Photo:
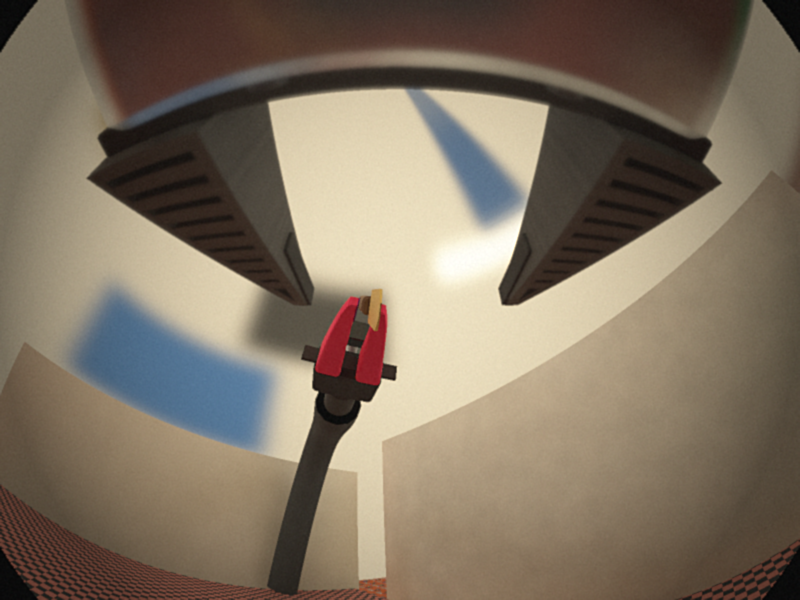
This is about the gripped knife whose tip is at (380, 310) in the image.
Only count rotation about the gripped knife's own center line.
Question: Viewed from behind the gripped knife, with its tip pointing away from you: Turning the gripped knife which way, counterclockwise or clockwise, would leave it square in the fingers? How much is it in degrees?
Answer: Counterclockwise, 7°
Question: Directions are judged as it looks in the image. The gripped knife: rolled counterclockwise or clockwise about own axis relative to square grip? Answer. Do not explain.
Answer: Counterclockwise
